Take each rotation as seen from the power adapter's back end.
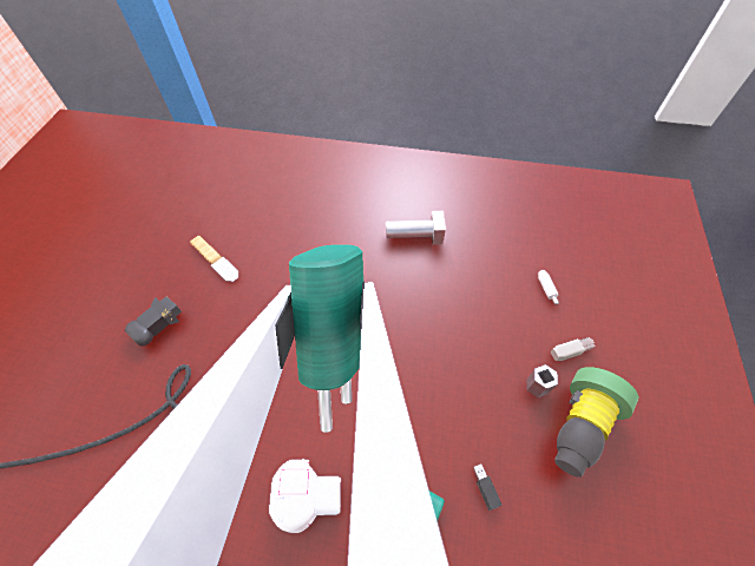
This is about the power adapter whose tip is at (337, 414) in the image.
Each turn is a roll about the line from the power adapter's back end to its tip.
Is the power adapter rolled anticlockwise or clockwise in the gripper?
clockwise
